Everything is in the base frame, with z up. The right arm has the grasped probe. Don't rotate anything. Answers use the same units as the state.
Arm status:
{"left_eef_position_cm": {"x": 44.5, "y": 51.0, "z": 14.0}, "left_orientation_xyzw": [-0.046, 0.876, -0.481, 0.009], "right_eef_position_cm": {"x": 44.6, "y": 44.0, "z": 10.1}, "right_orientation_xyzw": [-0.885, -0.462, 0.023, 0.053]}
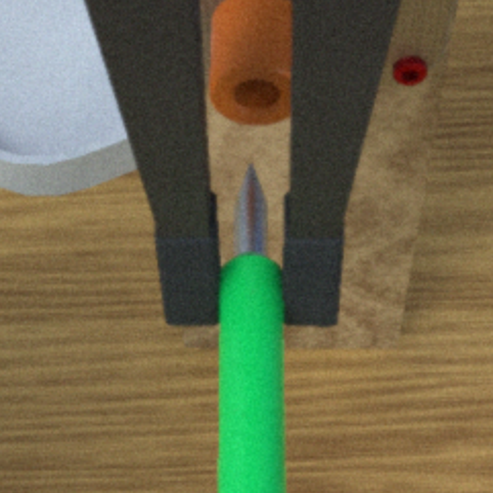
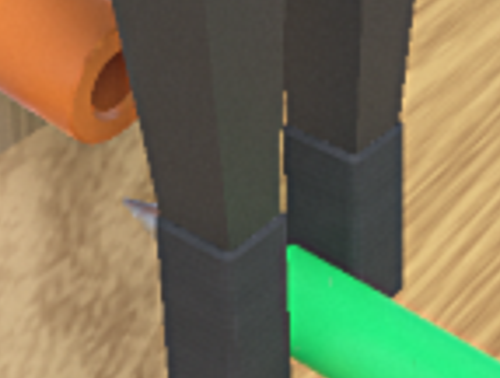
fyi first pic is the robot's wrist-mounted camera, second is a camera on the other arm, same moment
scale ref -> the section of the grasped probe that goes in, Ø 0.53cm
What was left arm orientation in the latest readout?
[-0.046, 0.876, -0.481, 0.009]
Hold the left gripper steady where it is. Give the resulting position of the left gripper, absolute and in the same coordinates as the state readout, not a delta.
{"x": 44.5, "y": 51.0, "z": 14.0}
